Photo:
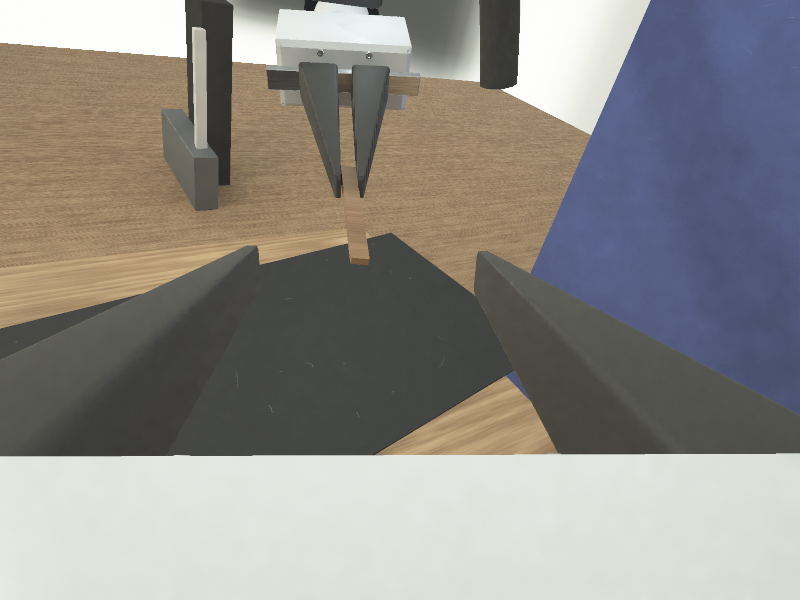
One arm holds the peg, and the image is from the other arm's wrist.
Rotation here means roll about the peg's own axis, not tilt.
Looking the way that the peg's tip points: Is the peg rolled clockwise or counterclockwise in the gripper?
counterclockwise
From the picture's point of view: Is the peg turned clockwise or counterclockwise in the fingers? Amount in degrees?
clockwise, 9 degrees
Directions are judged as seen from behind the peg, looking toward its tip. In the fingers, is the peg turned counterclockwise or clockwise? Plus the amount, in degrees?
counterclockwise, 9 degrees
